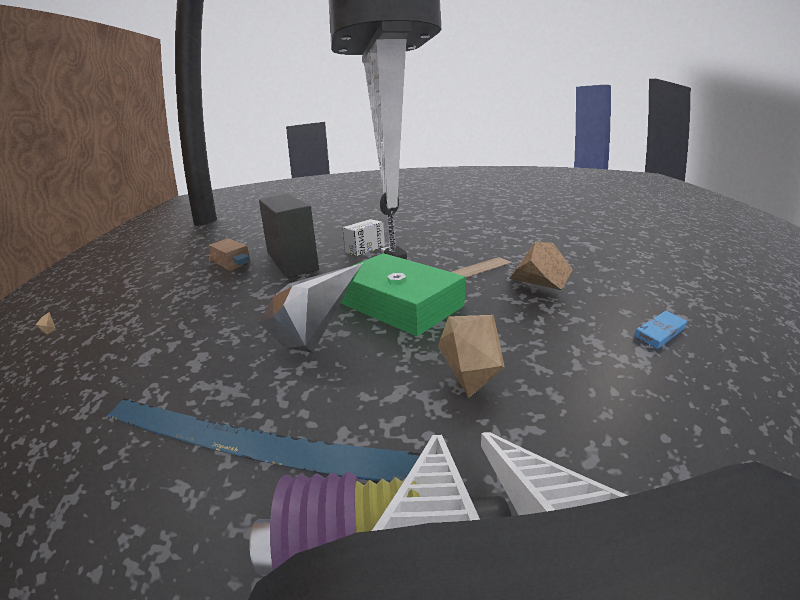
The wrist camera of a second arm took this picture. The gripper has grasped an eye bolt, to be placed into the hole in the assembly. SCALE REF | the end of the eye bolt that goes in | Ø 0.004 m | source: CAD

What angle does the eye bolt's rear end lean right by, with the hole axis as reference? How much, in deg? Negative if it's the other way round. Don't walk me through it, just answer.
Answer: 0

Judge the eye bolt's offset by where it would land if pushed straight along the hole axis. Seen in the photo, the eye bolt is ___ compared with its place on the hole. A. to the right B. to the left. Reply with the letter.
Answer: B
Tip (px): (392, 250)
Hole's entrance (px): (396, 276)
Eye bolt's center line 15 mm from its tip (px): (391, 227)
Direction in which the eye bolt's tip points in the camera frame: [0.05, 0.89, 0.45]
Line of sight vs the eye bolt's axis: 71°
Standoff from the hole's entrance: 16.6 mm
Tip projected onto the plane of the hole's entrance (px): (394, 275)
